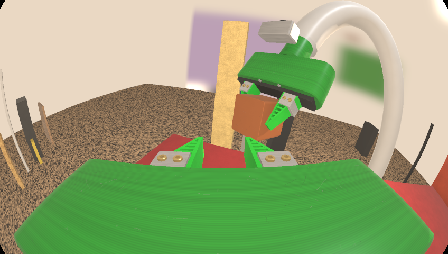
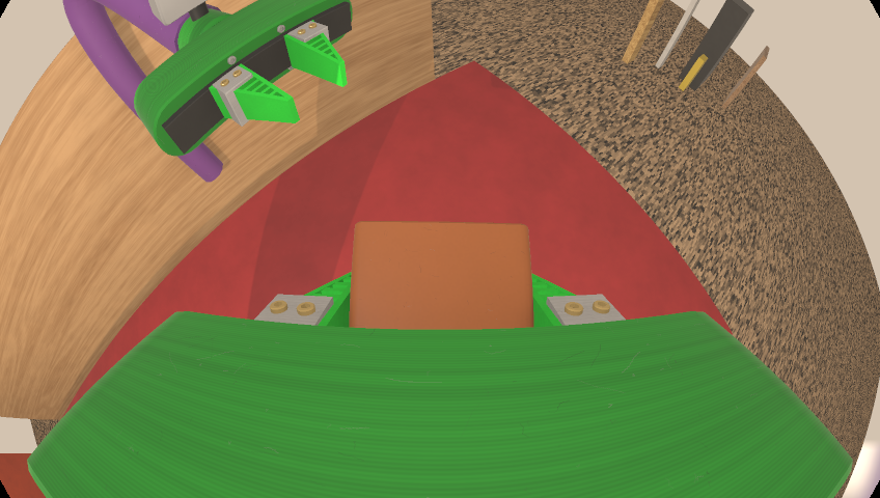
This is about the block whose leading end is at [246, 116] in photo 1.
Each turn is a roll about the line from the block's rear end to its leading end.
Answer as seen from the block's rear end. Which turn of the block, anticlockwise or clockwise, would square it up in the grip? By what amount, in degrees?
Anticlockwise, 2.9°

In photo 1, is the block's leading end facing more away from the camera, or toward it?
Toward
